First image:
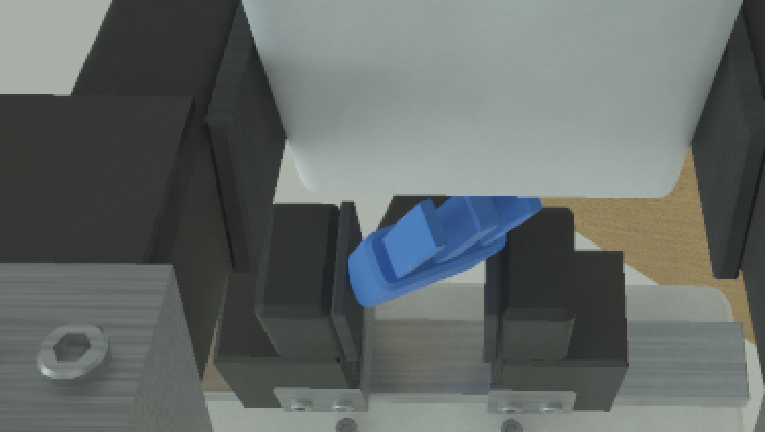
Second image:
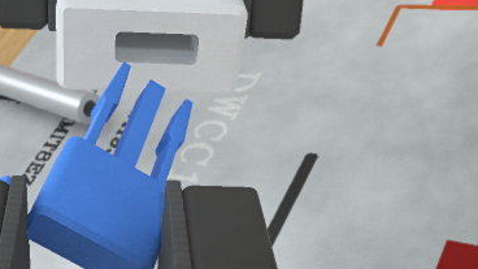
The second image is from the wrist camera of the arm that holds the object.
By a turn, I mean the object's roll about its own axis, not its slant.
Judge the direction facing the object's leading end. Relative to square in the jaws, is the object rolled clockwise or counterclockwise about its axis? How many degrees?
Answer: counterclockwise, 23°
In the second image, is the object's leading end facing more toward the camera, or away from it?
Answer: away
